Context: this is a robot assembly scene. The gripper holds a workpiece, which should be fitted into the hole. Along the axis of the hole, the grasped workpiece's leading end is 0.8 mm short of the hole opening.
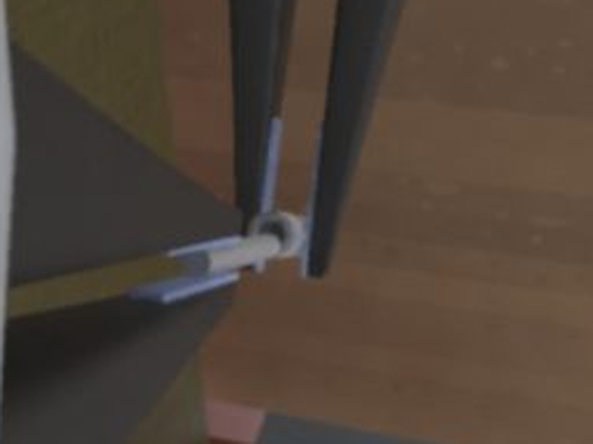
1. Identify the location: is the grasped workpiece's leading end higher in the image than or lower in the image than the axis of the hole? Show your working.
Tip at (268, 246), hole at (270, 234)
Gap along the axis ≈ 0.8 mm
Pushed straight in, it lands at (268, 246)
Its miss has a component of 11.6 px toward the bottom of the picture
Scale that way ≈ 4.81 px/mm
Offset = 11.6 / 4.81 = 2.4 mm
Final answer: lower
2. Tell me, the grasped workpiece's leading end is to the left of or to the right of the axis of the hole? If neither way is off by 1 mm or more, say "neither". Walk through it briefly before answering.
Tip at (268, 246), hole at (270, 234)
Gap along the axis ≈ 0.8 mm
Pushed straight in, it lands at (268, 246)
Its miss has a component of 1.6 px to the left
Scale that way ≈ 4.7 px/mm
Offset = 1.6 / 4.7 = 0.3 mm
Final answer: neither
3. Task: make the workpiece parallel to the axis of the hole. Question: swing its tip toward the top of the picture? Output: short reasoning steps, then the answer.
Tip at (268, 246)
30 mm back along its center line: (227, 255)
If it were straight, that would be at (230, 246)
The difference has a component of 8.2 px toward the bottom of the picture
At about 5.76 px/mm, that's 8.2 / 5.76 = 1.4 mm
Its rear end leans asin(1.4 / 30) = 3° that way, so its tip points toward the top of the picture
Final answer: no
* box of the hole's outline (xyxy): [256, 220, 284, 248]
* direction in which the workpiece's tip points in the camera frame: [0.25, -0.07, 0.97]
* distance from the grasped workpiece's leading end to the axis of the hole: 2.4 mm
